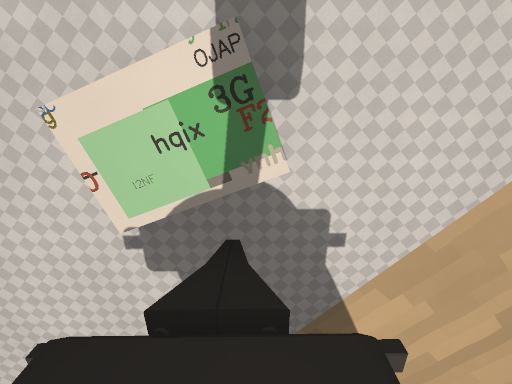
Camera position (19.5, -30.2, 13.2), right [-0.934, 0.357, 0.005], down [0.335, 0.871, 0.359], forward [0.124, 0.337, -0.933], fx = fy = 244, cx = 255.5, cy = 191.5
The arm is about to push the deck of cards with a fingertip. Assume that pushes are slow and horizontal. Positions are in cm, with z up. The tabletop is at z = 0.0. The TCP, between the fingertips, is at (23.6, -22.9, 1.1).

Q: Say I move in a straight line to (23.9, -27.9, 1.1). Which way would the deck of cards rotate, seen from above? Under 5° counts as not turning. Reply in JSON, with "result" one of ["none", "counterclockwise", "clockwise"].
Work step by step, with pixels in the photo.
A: The push goes from (233, 250) to (190, 174).
In the photo, it goes mostly up.
The center of mass is at (175, 138).
The push's line passes through the center of mass.
Pushing up, through the center of mass, slides it with almost no turn.
Answer: {"result": "none"}
